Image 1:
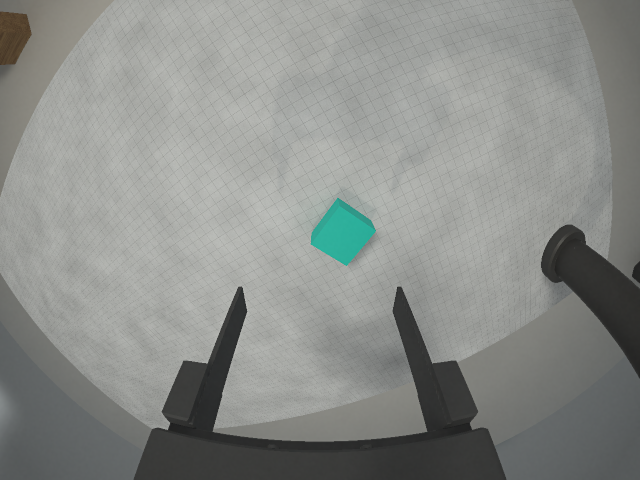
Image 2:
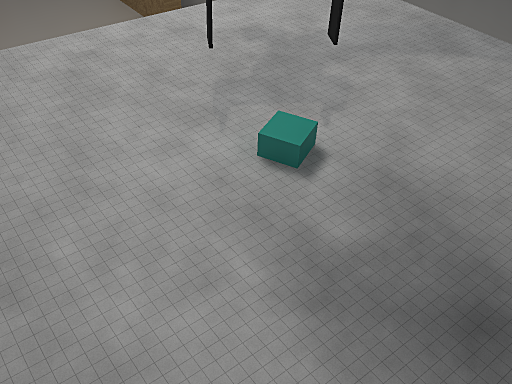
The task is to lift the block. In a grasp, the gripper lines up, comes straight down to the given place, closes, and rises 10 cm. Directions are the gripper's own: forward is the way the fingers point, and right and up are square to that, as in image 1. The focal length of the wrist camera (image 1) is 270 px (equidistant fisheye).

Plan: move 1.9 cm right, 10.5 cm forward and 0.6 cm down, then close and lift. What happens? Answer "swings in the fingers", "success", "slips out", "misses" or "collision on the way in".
success

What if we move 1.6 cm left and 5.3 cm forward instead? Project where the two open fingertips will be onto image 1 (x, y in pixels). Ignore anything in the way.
[241, 260] and [360, 260]

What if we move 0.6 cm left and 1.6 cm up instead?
[233, 280] and [389, 280]
